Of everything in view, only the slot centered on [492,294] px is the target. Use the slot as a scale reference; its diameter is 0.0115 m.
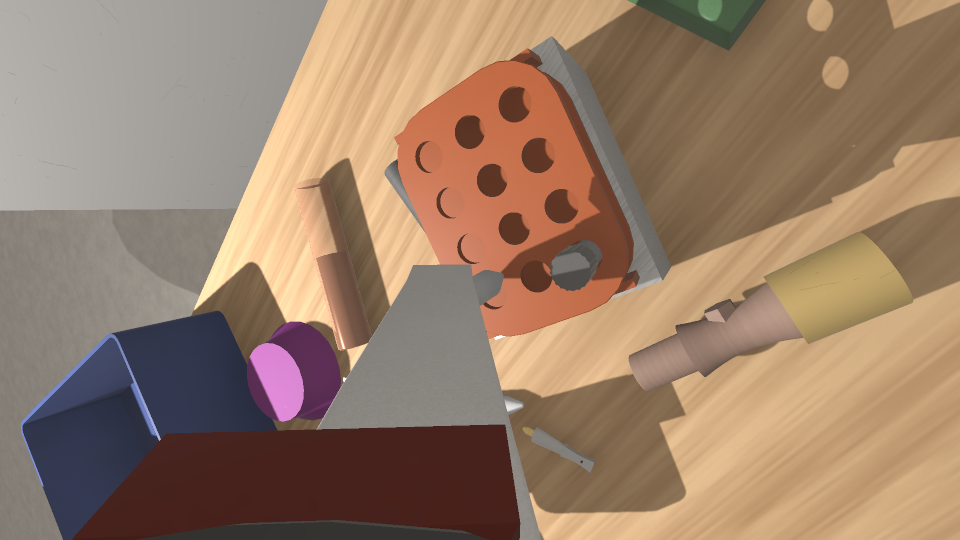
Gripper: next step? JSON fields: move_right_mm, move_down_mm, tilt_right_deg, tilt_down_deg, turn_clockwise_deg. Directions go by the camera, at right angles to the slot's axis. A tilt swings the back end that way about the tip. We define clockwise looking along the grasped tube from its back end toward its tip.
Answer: {"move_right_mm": -3.4, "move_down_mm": 7.5, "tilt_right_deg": 8, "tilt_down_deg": -5, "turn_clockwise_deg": 0}
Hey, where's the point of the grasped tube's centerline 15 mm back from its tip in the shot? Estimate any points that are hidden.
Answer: (479, 288)
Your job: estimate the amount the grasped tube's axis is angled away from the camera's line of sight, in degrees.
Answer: 34.1°
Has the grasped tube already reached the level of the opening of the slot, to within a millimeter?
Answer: Yes
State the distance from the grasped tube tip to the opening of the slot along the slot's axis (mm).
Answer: 0.3 mm
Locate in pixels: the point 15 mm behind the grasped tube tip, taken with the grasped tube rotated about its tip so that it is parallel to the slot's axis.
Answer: (484, 286)
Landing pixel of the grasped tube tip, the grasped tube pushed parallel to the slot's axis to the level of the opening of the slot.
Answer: (501, 275)
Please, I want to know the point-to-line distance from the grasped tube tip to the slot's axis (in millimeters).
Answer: 8.3 mm
